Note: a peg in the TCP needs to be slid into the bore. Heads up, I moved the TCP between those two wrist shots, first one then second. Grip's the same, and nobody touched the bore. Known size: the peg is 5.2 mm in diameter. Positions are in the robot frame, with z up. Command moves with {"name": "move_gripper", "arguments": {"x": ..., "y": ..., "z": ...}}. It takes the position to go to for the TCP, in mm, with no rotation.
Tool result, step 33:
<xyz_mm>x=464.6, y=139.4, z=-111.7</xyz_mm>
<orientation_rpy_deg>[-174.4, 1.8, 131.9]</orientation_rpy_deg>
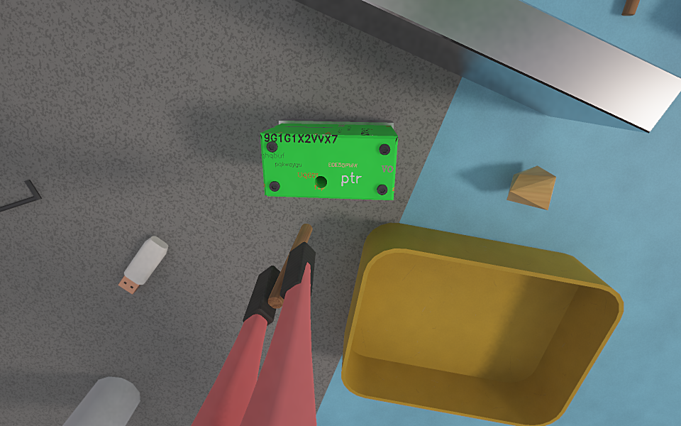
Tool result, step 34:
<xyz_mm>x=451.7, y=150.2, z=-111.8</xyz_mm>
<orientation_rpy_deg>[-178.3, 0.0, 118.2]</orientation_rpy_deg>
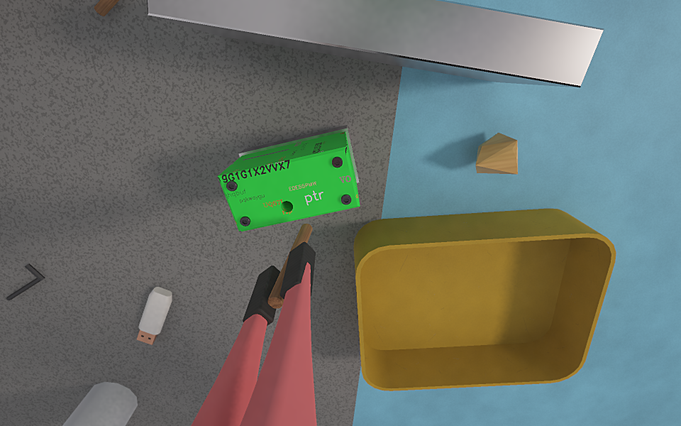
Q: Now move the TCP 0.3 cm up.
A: {"name": "move_gripper", "arguments": {"x": 451.7, "y": 150.2, "z": -108.8}}
